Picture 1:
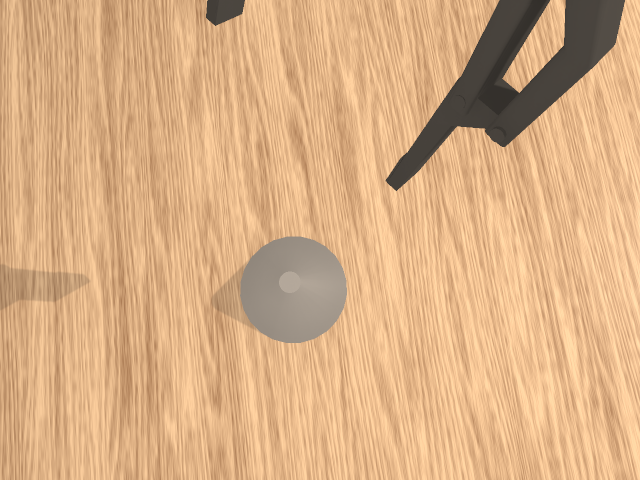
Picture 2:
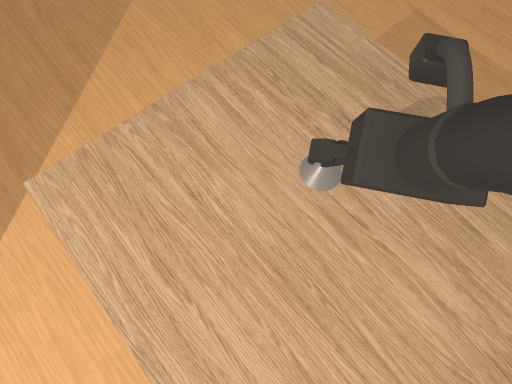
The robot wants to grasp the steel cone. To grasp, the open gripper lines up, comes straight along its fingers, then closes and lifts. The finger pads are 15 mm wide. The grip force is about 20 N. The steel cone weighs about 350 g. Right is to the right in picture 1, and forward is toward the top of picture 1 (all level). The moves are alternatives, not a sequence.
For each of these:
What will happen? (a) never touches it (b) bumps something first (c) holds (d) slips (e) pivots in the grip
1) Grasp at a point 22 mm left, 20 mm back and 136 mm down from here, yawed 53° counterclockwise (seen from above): b
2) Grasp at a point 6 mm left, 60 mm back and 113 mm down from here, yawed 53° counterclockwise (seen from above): d
